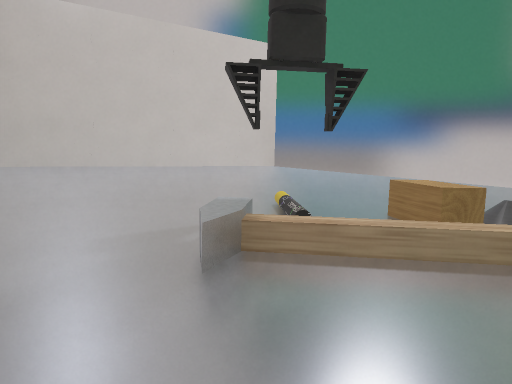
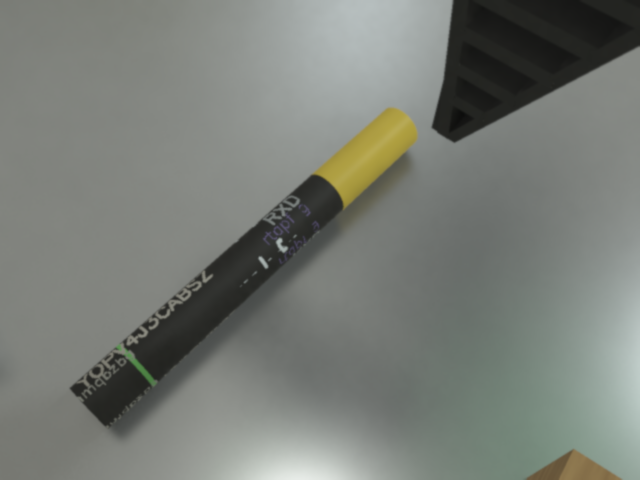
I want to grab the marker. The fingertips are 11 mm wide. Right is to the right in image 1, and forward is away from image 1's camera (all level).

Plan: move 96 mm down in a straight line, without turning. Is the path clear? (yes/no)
no
